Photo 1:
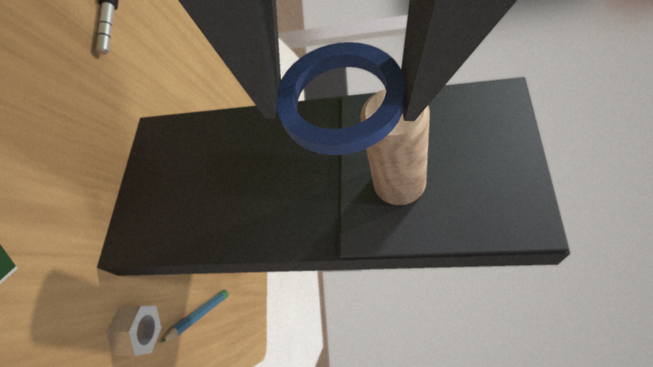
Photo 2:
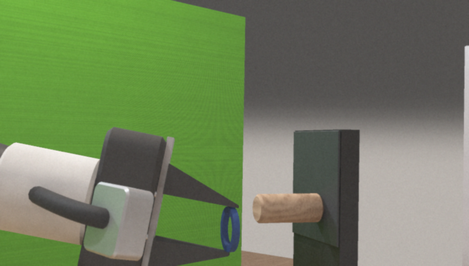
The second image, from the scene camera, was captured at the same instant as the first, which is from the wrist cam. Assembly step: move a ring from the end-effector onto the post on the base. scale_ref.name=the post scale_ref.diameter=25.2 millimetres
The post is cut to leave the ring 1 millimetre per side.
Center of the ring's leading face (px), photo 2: (233, 229)
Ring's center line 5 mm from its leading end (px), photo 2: (227, 229)
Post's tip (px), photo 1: (394, 111)
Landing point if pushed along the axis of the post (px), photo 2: (262, 228)

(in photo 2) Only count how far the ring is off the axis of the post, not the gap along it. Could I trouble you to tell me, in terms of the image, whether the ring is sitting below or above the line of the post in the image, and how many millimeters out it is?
Below, 16.7 mm
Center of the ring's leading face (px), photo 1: (341, 101)
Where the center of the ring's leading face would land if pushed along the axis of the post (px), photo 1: (353, 147)
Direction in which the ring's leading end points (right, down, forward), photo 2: [0.95, 0.04, 0.31]

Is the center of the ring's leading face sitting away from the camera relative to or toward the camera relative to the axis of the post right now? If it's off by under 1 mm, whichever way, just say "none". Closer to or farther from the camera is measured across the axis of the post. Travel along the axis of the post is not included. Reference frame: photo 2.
Toward

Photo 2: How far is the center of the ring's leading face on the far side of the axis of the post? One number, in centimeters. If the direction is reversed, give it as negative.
-1.22
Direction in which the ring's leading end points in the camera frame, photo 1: [0.18, 0.46, 0.87]
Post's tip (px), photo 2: (256, 208)
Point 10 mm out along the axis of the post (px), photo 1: (392, 93)
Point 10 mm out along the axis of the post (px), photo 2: (245, 208)
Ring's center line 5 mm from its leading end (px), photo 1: (338, 90)
